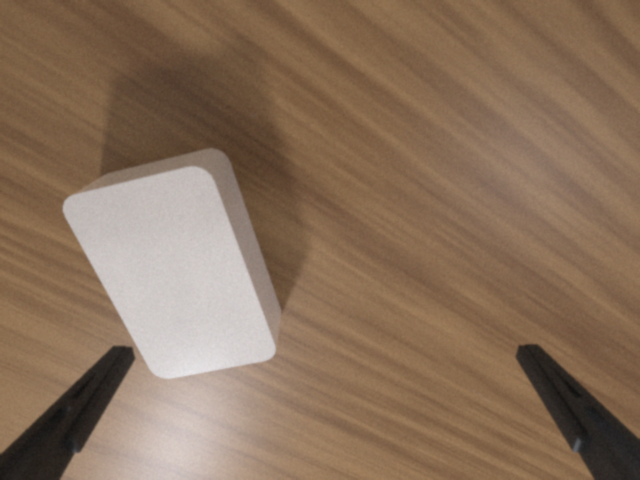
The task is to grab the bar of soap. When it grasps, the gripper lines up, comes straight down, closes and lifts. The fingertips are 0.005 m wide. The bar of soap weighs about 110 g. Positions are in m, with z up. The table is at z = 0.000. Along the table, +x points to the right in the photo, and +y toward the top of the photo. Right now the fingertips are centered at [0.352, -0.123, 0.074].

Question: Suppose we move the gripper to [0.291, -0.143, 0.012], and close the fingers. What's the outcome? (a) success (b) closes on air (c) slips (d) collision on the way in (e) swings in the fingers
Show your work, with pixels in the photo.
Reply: Open fingertips: [64, 290] and [307, 289]
Their height above the table: 0.012 m
Way in: clear.
The fingers overlap it by 0.015 m from their tips.
Width at the pads: 0.058 m
Once gripped, the pads press on it about 10° from head-on.
Weight: about 110 g
Center of mass: [188, 269], 0.011 m horizontally from the middle of where it's gripped
The pads can hold that.
Answer: a

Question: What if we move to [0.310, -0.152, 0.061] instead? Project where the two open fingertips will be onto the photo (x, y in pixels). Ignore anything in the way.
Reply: [43, 391] and [358, 390]

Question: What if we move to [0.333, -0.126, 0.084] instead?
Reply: [48, 386] and [457, 385]

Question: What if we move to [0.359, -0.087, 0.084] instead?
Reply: [114, 255] and [600, 253]

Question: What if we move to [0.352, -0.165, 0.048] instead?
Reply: [183, 392] and [465, 391]

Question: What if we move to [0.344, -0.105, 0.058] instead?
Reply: [119, 270] and [481, 268]

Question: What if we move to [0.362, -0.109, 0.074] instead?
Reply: [163, 310] and [567, 309]

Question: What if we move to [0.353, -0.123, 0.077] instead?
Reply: [134, 361] and [526, 359]
